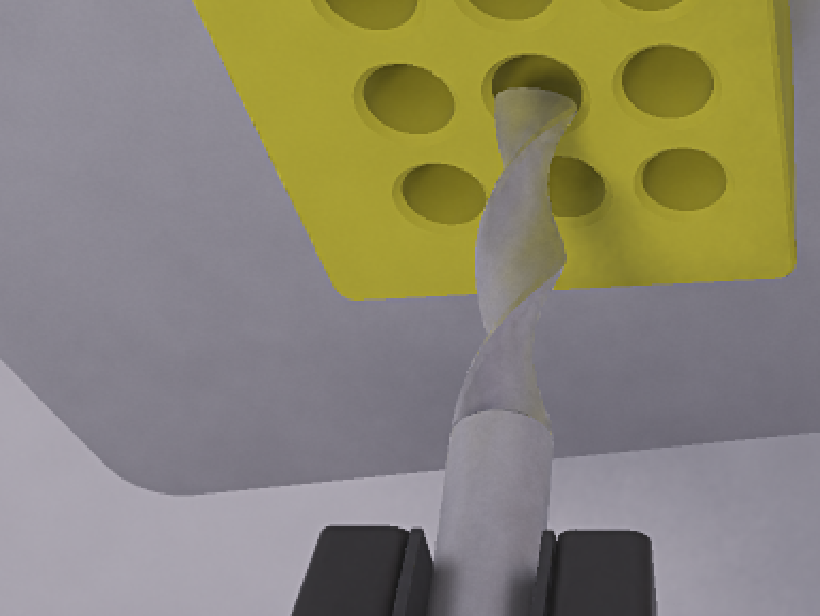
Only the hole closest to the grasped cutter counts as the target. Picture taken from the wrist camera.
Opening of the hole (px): (536, 97)
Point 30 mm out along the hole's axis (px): (508, 255)
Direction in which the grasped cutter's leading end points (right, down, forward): [-0.02, -0.78, 0.63]
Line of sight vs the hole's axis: 41°
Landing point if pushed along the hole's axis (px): (538, 94)

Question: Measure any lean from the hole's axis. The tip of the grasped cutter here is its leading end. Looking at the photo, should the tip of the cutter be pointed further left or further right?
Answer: It should be pointed further right.
